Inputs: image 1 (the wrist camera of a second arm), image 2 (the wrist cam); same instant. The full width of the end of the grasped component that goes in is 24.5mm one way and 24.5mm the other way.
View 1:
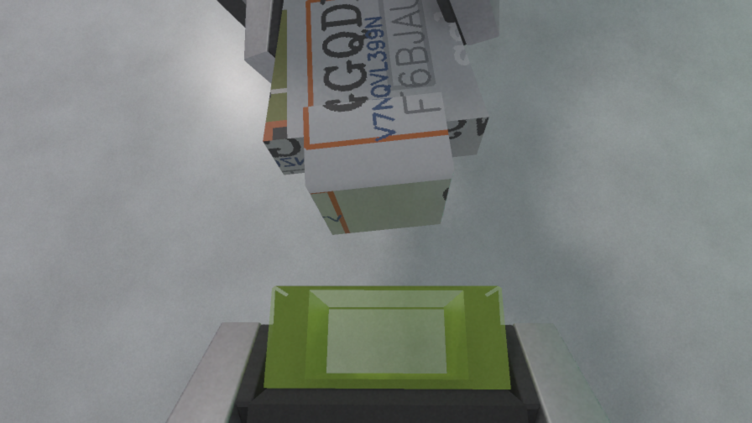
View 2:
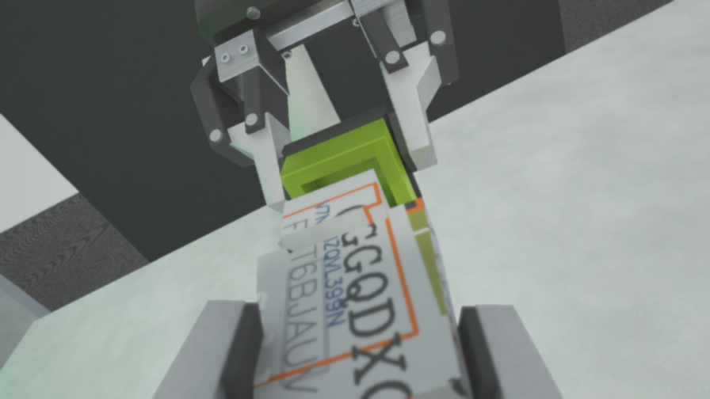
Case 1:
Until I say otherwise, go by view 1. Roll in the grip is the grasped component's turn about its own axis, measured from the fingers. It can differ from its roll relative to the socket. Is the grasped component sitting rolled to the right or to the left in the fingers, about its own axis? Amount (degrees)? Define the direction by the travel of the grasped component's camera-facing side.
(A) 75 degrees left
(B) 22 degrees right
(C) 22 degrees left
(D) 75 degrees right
B
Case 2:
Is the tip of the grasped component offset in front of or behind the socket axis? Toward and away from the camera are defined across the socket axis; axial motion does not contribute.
in front
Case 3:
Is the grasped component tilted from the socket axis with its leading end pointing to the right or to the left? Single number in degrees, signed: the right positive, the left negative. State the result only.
+5
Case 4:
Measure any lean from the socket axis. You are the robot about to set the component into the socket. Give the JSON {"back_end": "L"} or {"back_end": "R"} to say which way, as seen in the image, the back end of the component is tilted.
{"back_end": "L"}
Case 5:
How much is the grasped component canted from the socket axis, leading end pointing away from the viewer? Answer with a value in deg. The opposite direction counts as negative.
-2
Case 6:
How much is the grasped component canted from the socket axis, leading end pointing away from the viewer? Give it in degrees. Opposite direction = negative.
-2
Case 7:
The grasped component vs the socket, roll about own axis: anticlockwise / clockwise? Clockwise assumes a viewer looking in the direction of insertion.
clockwise
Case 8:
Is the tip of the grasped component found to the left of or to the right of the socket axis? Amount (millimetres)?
left, 0.4 mm
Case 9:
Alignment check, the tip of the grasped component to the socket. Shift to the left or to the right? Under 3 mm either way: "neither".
neither
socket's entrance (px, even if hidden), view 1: x=386, y=299
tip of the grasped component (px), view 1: x=383, y=210
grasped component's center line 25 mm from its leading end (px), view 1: x=372, y=99
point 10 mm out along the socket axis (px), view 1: x=385, y=248
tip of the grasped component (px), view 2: x=346, y=219
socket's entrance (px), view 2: x=353, y=203
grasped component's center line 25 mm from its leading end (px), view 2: x=352, y=283
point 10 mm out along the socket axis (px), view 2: x=353, y=222
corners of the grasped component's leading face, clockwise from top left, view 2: x=288, y=201, x=371, y=169, x=399, y=236, x=324, y=263
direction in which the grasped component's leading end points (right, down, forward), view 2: [-0.07, -0.52, 0.85]
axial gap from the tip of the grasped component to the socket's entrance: 16.0 mm
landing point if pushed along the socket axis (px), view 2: x=348, y=189
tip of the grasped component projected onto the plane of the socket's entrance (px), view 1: x=383, y=296
